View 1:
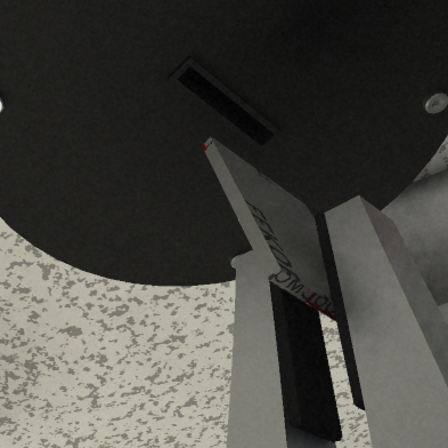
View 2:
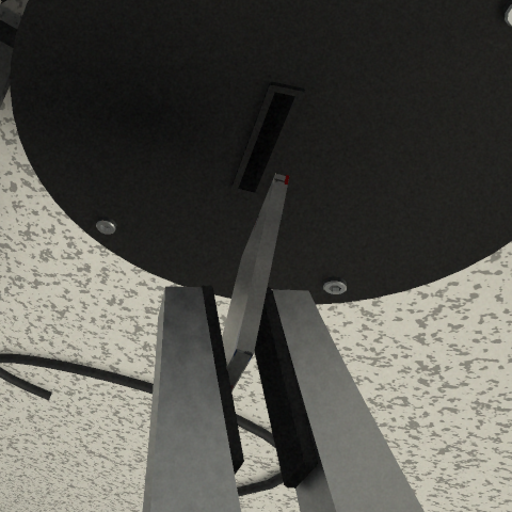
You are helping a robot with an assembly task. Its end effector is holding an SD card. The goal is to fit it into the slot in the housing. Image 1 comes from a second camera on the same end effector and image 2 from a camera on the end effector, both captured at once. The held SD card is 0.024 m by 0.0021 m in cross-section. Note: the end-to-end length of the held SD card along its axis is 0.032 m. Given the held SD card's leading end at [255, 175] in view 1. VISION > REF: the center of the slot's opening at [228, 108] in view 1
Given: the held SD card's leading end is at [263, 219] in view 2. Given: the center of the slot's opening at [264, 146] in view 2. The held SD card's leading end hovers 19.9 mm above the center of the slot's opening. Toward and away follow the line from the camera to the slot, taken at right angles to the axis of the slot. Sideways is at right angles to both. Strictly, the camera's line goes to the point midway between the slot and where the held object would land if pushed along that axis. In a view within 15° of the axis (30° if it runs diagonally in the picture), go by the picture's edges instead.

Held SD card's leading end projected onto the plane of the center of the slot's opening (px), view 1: [225, 112]
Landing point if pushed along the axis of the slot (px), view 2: [269, 146]
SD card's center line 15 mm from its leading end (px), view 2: [247, 290]

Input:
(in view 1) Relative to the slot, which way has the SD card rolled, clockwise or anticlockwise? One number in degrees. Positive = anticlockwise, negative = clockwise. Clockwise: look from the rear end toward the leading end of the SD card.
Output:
2

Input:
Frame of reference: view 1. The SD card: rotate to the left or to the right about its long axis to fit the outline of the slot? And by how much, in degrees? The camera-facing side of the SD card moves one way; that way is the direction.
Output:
2° right
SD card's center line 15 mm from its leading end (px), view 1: [287, 229]

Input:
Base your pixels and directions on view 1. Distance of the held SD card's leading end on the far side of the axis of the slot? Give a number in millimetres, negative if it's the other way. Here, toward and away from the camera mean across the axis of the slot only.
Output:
0.6

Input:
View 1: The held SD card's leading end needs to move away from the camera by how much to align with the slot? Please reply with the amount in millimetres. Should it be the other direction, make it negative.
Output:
-0.6

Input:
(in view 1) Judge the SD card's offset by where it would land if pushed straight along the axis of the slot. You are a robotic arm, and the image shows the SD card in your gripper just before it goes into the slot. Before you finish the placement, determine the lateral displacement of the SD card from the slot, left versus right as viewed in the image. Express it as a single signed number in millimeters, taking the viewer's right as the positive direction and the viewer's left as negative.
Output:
-0.8 mm

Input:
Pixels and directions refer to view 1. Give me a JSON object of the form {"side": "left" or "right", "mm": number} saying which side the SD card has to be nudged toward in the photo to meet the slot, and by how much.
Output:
{"side": "right", "mm": 0.8}
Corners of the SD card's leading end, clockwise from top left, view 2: [276, 171], [289, 174], [252, 260], [241, 256]

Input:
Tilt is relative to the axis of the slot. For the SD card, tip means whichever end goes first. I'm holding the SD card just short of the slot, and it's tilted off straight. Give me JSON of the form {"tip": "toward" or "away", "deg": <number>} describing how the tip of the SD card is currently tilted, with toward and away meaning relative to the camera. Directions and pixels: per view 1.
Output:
{"tip": "away", "deg": 5}

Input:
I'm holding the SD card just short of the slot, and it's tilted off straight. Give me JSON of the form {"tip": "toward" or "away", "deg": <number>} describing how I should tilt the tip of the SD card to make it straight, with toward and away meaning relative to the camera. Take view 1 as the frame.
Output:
{"tip": "toward", "deg": 5}

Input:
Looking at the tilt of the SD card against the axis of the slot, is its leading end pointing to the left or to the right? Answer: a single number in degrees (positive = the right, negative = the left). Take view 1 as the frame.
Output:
-3
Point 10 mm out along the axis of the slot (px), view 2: [261, 180]
